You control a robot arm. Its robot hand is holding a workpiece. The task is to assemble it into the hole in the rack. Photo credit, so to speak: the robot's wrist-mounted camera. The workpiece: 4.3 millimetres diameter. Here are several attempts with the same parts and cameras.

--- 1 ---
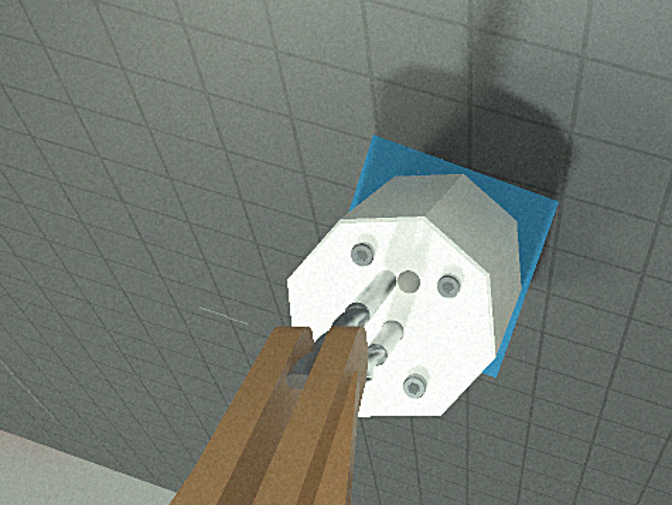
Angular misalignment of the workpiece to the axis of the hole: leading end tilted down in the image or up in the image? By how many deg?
7° down
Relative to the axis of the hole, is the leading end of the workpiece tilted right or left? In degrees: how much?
5° left
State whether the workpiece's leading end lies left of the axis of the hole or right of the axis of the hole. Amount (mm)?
3.9 mm left

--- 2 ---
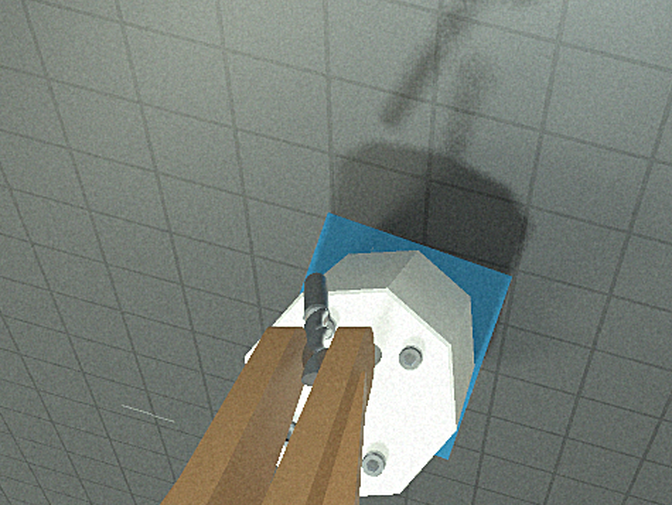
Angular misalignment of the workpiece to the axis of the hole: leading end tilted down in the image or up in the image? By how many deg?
0°
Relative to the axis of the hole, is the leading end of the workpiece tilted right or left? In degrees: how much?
16° left
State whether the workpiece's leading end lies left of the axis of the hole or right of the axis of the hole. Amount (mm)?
9.4 mm left

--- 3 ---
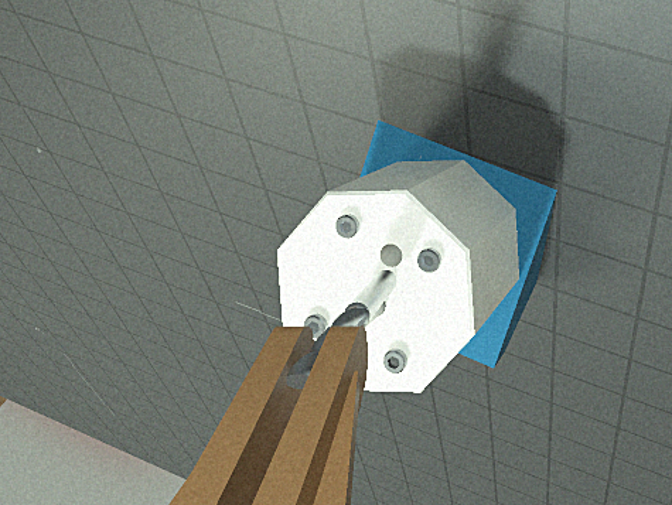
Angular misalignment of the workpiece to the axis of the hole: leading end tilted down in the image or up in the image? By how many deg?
4° down
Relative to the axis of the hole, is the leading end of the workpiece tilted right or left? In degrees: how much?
11° left
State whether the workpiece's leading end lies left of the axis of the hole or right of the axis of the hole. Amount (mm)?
0.3 mm right

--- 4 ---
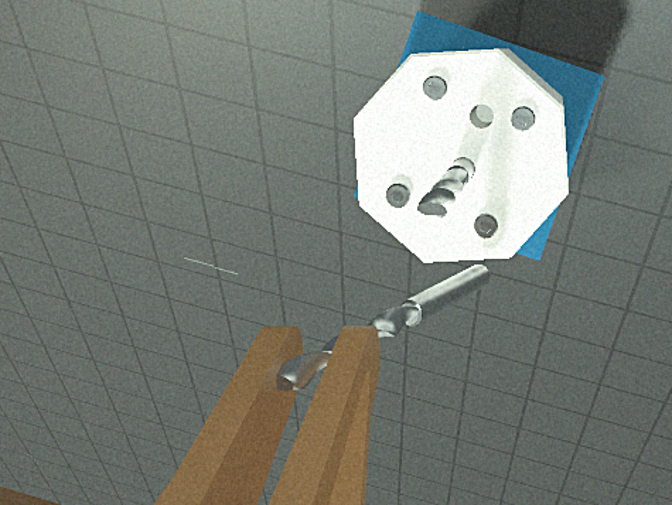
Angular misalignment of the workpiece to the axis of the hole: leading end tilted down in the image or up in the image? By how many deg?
1° up
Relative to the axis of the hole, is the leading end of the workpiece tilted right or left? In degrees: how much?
23° right
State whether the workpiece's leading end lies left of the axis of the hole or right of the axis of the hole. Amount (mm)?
0.1 mm right

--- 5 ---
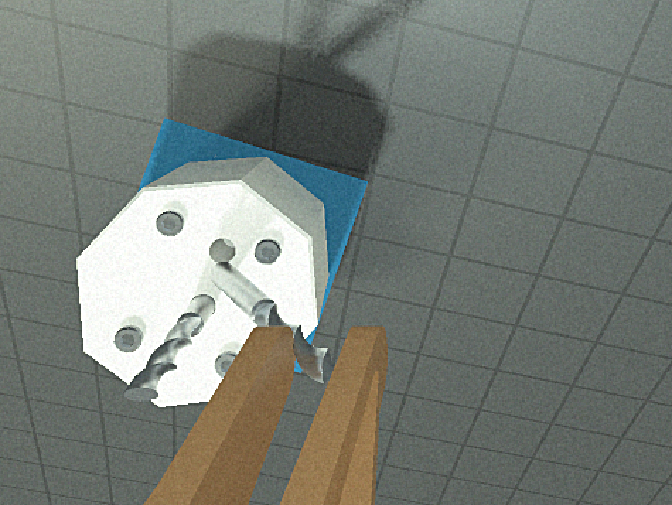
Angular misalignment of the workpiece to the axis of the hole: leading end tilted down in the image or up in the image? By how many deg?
3° up
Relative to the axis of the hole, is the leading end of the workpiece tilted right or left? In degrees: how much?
25° left

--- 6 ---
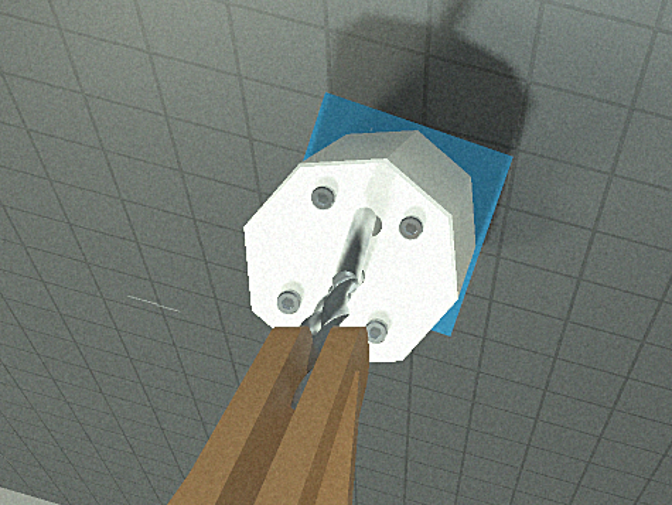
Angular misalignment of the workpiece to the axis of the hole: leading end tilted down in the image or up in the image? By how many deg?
12° up
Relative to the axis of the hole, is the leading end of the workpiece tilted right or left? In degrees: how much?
4° left
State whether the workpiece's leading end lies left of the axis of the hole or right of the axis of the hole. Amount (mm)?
0.4 mm left
